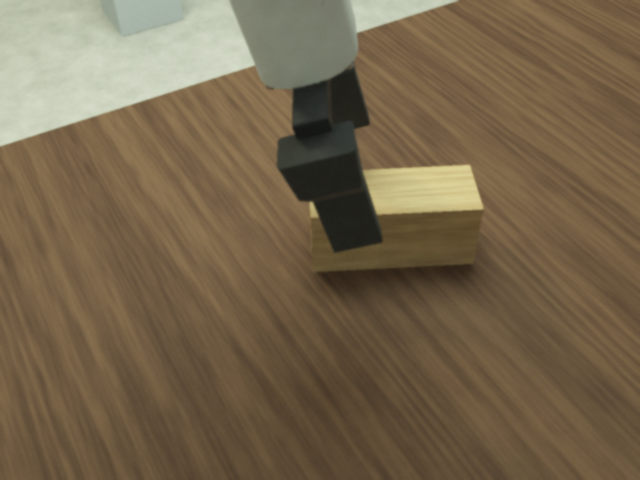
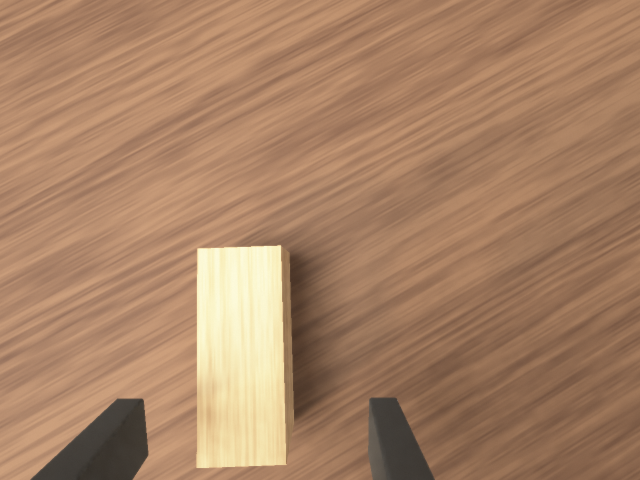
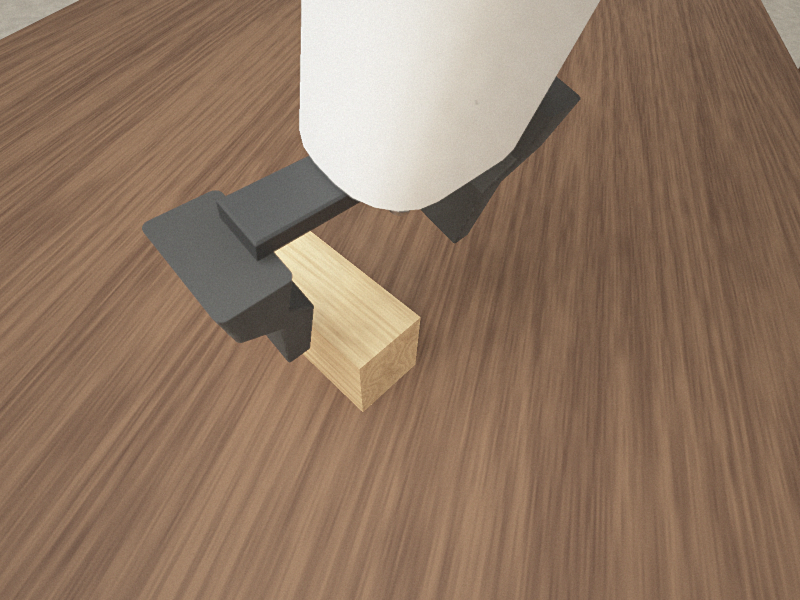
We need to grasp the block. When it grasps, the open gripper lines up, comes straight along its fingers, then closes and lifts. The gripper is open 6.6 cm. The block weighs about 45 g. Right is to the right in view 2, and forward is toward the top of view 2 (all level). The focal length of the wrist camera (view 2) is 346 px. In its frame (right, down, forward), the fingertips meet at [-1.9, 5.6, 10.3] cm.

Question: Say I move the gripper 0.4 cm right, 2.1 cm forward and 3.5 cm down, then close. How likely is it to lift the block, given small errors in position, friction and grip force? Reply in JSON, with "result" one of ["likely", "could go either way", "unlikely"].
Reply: {"result": "likely"}

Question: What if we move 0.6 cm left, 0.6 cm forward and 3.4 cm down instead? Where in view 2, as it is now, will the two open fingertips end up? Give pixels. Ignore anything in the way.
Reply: [176, 375] and [342, 375]

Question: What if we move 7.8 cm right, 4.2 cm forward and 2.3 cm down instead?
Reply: [390, 283] and [566, 282]

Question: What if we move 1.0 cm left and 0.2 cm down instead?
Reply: [114, 425] and [332, 424]

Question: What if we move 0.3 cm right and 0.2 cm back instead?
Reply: [154, 433] and [377, 433]

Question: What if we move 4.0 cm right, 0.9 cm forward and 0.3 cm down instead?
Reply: [280, 393] and [494, 393]
